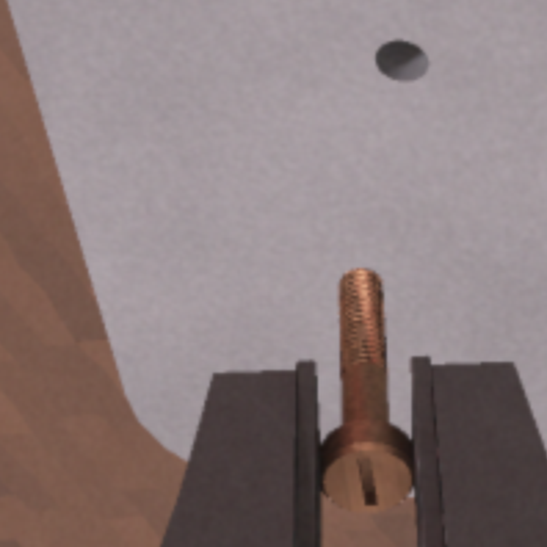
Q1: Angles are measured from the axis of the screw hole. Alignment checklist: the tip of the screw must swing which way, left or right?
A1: right
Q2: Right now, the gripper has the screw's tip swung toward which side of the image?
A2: Left
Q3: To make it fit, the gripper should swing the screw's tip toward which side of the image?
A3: Right
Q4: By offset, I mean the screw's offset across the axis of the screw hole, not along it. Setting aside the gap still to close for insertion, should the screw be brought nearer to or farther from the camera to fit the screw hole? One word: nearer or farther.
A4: nearer
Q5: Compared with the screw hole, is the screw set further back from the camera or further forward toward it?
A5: Further back
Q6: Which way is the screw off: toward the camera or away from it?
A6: Away from the camera, 5.0 mm.
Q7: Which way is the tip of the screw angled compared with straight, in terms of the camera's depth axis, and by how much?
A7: Away from the camera, 9°
